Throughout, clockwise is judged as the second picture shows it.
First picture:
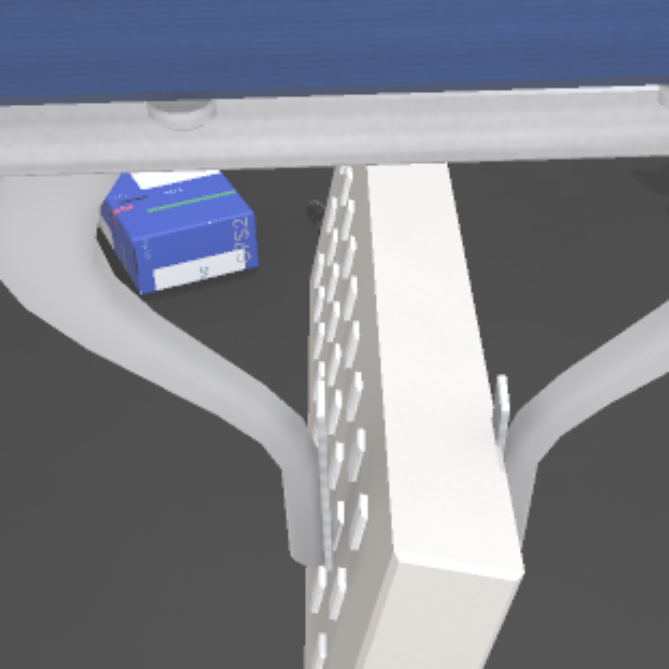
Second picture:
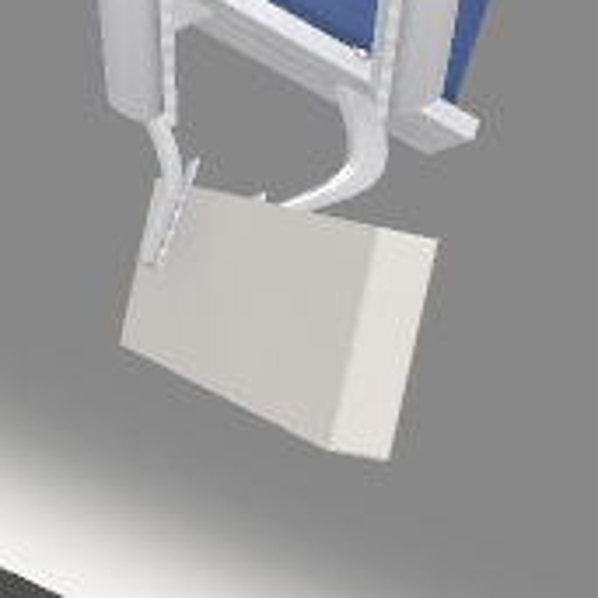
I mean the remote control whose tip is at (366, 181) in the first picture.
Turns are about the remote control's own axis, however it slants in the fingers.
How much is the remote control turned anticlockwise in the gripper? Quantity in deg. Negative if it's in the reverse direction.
14
